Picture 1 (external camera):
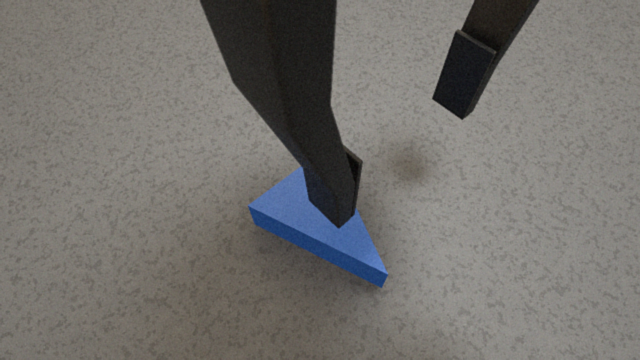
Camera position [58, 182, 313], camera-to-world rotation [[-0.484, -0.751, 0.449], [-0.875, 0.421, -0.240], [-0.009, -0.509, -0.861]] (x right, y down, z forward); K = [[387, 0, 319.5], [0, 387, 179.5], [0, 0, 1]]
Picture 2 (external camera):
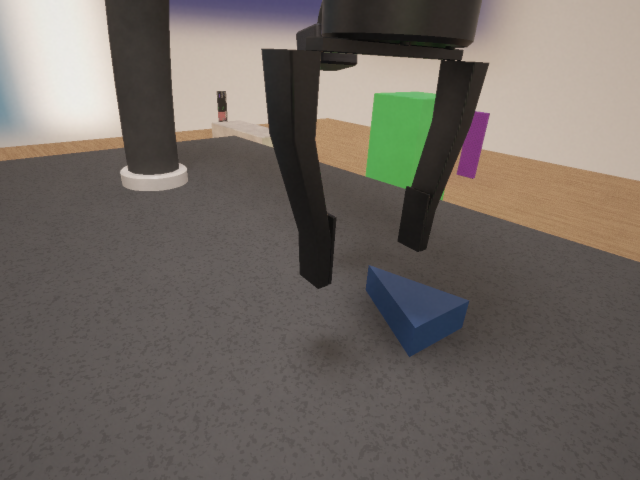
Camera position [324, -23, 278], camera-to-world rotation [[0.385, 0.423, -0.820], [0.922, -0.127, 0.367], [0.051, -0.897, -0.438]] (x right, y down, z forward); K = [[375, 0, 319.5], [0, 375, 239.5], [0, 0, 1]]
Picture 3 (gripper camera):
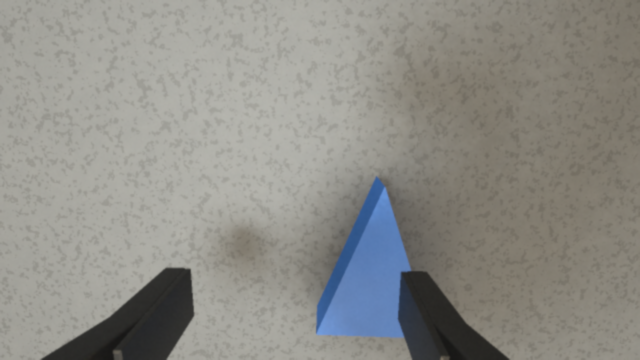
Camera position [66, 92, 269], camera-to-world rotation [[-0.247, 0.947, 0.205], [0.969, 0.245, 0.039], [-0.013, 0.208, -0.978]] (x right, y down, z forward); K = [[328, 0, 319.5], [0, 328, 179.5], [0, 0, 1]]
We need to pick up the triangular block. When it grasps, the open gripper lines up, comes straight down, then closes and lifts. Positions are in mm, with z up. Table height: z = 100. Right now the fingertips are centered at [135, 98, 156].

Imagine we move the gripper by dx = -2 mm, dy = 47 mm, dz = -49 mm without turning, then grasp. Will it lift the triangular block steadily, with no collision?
Yes

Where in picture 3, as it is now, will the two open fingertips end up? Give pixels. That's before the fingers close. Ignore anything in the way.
[316, 258] and [464, 260]

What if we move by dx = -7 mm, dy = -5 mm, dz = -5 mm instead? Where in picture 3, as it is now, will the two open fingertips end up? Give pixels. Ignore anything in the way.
[187, 266] and [388, 269]

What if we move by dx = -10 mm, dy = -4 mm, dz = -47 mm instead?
[224, 223] and [376, 225]
